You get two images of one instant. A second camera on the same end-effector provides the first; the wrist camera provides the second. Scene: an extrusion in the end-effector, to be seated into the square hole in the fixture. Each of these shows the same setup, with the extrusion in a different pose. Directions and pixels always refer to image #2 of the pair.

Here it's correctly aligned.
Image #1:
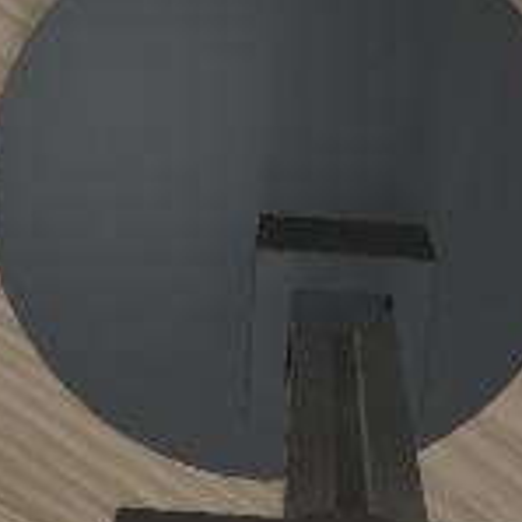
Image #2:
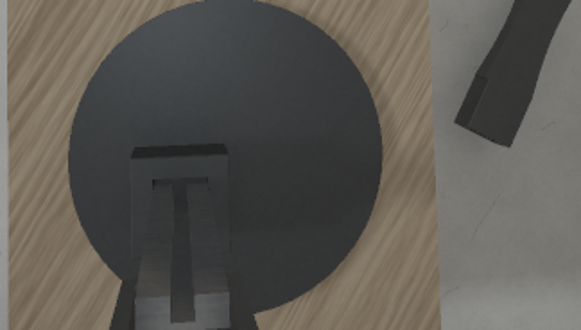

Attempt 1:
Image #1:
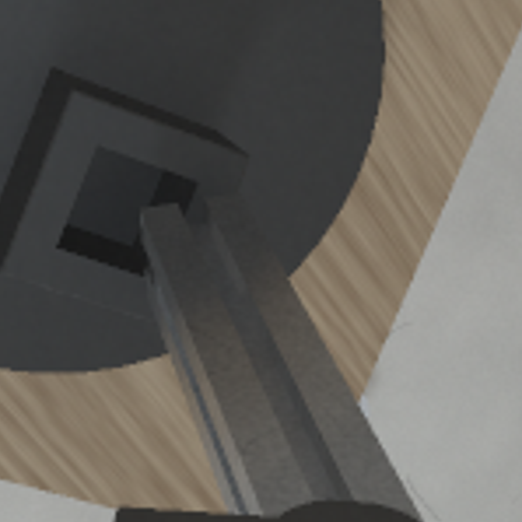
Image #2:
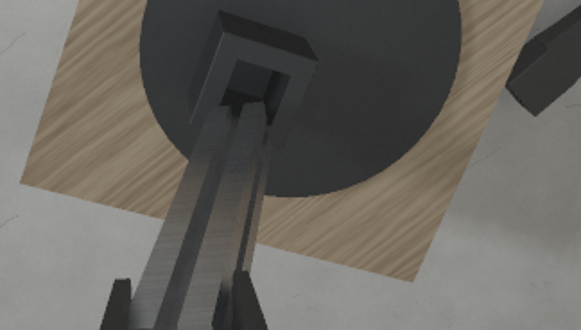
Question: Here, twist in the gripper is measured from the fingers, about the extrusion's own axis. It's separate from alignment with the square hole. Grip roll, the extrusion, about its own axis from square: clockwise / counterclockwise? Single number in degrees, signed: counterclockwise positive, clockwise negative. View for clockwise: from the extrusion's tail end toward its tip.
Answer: +10

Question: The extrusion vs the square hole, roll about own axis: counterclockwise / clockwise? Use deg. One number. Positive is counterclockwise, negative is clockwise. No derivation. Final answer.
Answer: +30
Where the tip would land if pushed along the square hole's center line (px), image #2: (240, 124)
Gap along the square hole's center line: 3.3 mm

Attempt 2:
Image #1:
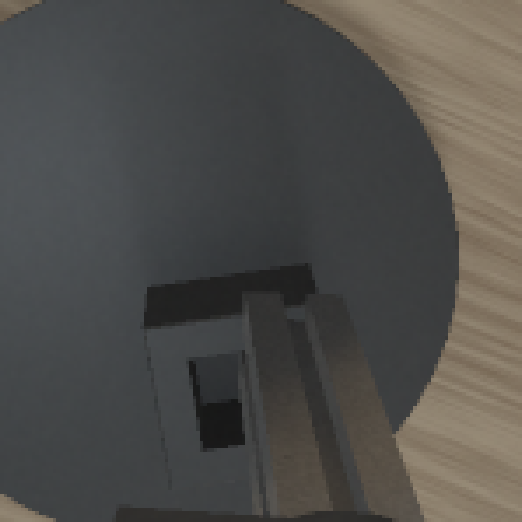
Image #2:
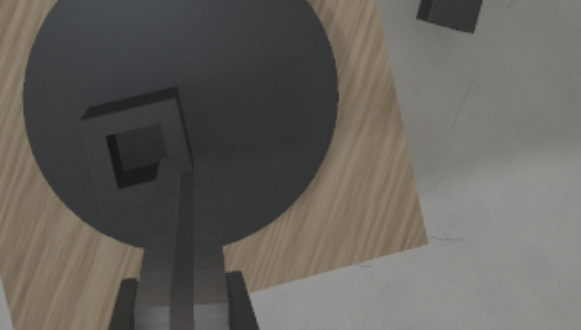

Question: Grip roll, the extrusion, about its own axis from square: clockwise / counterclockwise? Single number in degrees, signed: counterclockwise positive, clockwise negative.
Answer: 0

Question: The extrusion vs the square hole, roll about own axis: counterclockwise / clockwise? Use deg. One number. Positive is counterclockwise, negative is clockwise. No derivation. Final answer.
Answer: -12
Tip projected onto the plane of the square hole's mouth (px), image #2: (187, 173)
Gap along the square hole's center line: 10.1 mm

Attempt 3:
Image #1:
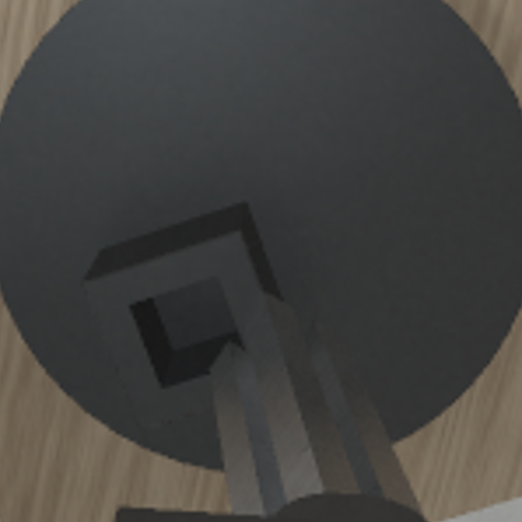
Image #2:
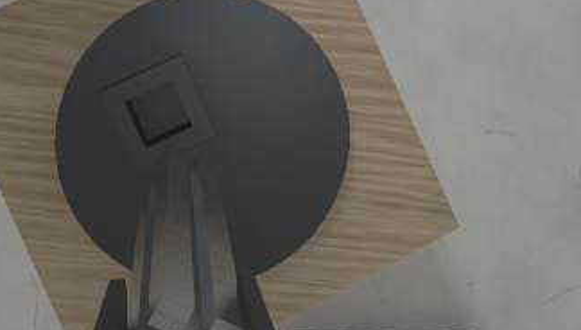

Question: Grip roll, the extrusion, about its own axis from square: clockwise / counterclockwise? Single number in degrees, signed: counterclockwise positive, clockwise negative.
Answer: -29
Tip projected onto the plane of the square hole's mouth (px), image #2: (178, 162)
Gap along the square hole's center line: 24.3 mm

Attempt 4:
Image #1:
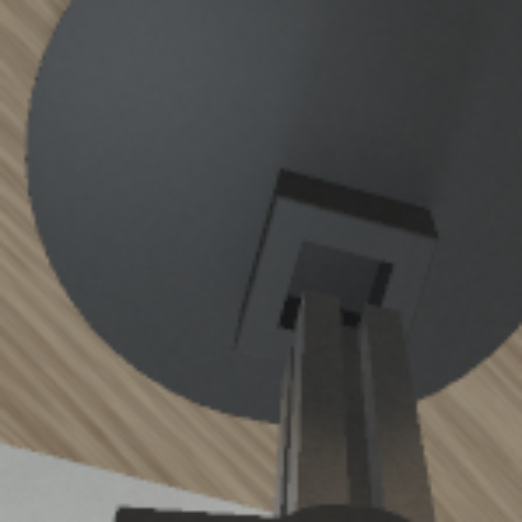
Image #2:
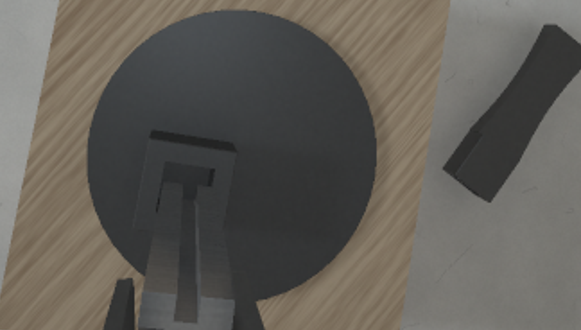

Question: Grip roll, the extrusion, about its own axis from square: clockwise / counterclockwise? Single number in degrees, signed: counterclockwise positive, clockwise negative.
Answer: -9

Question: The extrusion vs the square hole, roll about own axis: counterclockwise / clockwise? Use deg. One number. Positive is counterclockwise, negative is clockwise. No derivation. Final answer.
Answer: +2
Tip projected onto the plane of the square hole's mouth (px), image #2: (185, 192)
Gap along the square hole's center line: 25.4 mm
